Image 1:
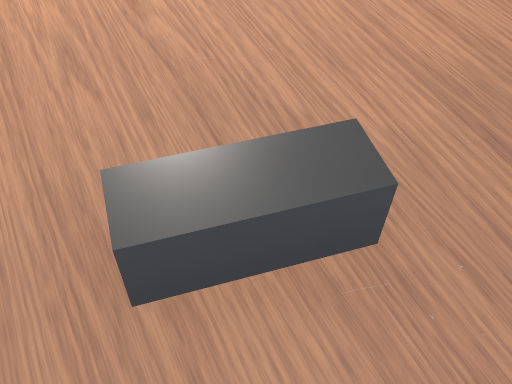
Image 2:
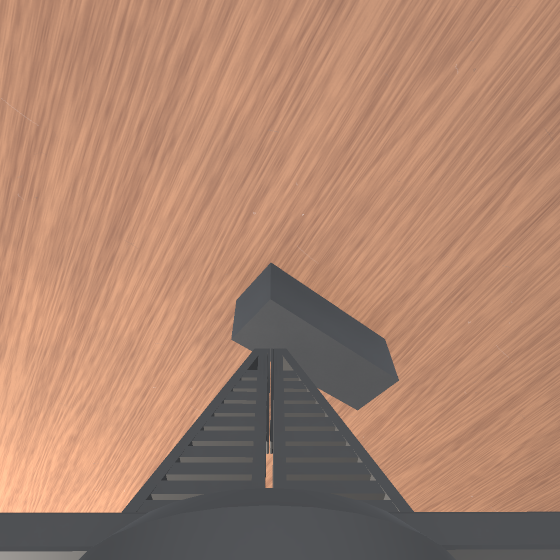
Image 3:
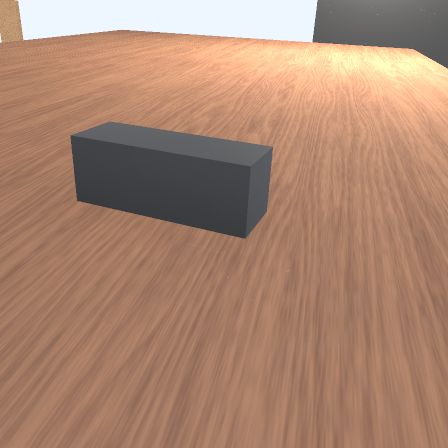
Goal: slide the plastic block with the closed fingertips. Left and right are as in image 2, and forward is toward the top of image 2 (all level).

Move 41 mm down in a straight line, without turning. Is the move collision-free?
Yes.
